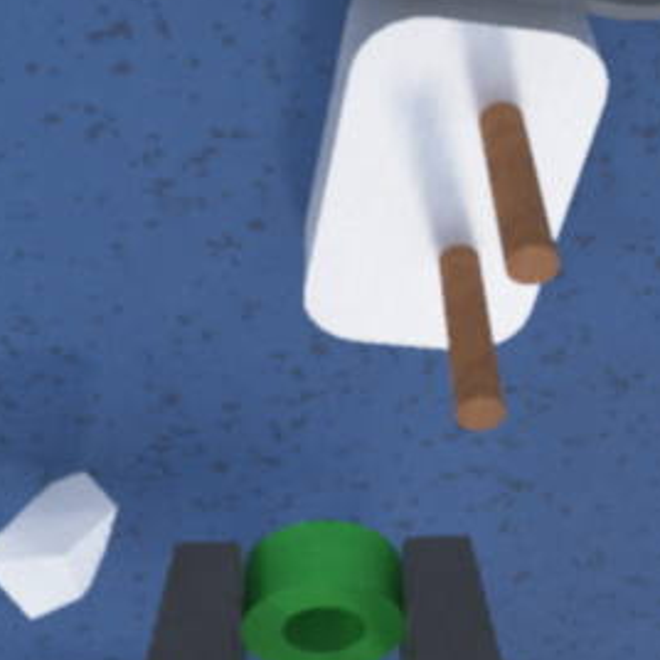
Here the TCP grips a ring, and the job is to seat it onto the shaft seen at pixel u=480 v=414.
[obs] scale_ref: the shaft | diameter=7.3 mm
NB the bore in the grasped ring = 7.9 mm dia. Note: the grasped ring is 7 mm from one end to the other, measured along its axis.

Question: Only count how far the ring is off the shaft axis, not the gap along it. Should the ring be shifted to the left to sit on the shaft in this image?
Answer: No
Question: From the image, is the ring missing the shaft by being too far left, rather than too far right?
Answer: Yes
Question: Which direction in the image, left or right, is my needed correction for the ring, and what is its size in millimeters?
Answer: Right, 19.8 mm
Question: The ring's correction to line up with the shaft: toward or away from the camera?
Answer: Away
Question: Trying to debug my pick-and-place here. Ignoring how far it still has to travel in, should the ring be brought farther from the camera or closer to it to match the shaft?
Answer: Farther
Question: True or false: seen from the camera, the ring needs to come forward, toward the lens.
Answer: False
